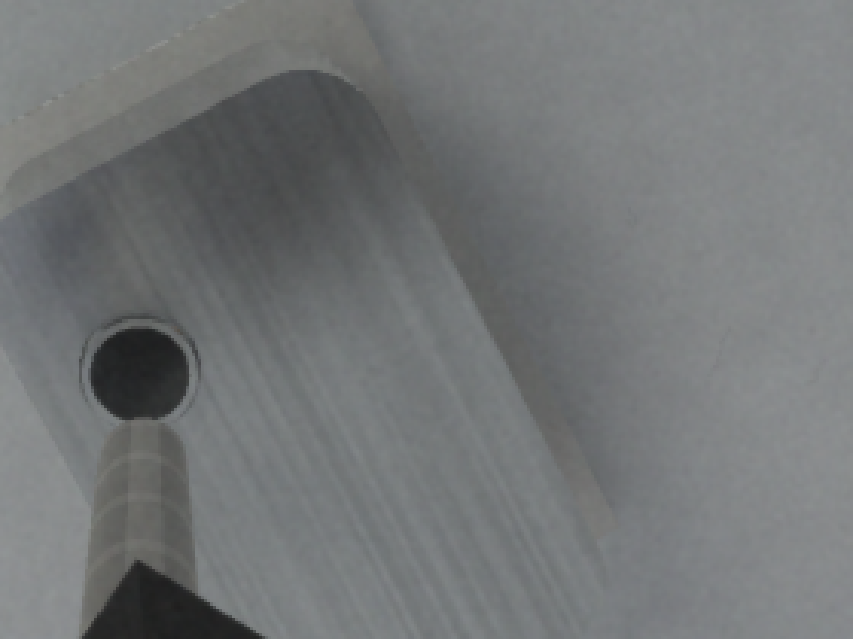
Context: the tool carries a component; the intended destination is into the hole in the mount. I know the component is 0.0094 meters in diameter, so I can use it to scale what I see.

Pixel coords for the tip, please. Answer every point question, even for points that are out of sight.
(142, 461)
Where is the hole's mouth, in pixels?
(139, 374)
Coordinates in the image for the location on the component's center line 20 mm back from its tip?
(142, 506)
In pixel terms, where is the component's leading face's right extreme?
(187, 461)
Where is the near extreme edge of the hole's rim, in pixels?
(139, 326)
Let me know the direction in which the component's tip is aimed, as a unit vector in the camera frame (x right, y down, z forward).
[0.07, -0.11, 0.99]
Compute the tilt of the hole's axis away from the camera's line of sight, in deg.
14.7
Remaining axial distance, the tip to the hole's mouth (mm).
Hard to tell from nearly end-on: roughly 13 to 37 mm. A side view would help.
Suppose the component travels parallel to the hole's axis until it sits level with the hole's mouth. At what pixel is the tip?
(141, 418)
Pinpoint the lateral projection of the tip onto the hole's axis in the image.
(140, 415)
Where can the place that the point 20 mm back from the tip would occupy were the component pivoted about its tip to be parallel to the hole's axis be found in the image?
(143, 523)
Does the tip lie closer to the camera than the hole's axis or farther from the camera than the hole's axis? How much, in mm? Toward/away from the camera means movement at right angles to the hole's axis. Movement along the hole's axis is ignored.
5.1 mm farther
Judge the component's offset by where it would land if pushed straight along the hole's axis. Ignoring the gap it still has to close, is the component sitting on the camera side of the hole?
No
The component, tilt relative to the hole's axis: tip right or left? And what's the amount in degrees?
0.4° right
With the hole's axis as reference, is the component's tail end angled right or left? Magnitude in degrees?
0.4° left
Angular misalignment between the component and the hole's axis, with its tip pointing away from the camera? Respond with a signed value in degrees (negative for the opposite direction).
4.7
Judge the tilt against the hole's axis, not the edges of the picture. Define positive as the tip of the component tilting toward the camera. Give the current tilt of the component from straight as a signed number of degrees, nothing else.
-4.7
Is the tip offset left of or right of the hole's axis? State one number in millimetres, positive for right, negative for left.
0.2
